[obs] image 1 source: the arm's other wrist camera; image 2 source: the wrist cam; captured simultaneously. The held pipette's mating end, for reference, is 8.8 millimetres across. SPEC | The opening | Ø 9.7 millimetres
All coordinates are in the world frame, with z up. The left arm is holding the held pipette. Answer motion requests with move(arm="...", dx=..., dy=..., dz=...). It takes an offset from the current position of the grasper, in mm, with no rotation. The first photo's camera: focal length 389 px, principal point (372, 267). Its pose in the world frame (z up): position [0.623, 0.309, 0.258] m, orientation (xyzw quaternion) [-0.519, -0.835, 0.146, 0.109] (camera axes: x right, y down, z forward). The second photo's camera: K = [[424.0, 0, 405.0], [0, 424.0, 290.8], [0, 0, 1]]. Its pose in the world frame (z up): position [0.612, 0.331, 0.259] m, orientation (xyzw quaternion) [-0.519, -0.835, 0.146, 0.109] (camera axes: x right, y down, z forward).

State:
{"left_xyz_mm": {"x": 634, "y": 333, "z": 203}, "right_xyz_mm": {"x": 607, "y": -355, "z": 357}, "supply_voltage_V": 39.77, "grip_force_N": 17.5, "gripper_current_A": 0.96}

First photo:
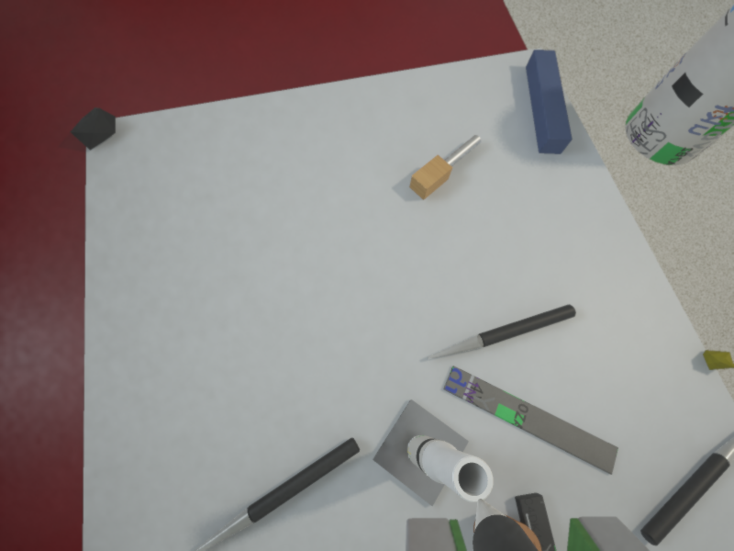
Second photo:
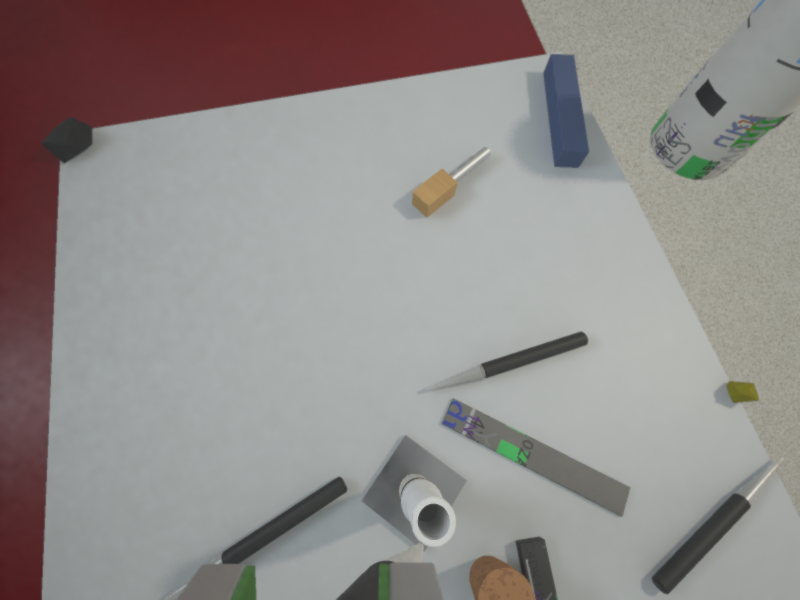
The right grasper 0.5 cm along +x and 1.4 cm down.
move(arm="right", dx=5, dy=0, dz=-14)
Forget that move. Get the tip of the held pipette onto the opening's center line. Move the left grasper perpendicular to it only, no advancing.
move(arm="left", dx=-4, dy=5, dz=0)
